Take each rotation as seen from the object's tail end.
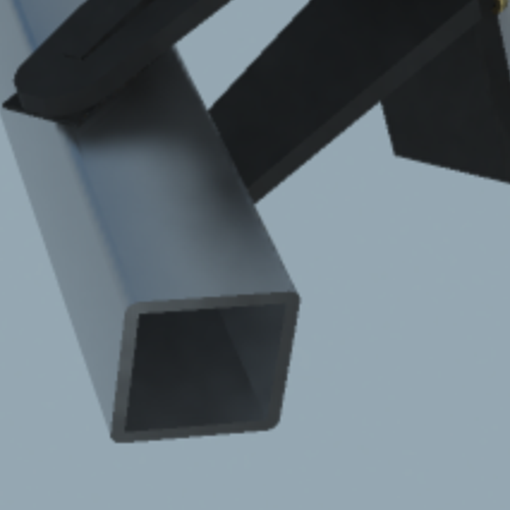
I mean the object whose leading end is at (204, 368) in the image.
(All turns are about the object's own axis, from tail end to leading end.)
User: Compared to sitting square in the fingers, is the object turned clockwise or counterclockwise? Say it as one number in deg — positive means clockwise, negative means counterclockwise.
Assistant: -21
